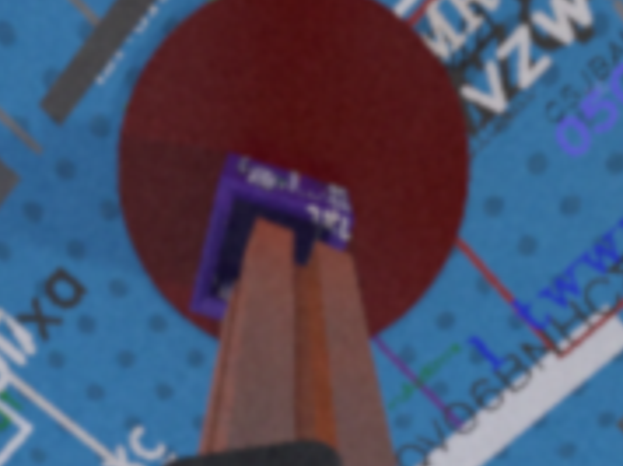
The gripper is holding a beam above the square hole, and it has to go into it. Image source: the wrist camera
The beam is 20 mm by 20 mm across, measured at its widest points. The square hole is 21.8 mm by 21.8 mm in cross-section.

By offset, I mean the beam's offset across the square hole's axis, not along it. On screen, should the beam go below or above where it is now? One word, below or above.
above
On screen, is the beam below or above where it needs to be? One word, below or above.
below
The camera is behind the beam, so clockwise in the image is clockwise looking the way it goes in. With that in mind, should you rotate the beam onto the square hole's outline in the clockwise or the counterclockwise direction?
Rotate it in the counterclockwise direction.
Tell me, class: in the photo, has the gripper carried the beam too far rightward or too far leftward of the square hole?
It has carried it too far rightward.
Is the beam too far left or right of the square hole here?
right
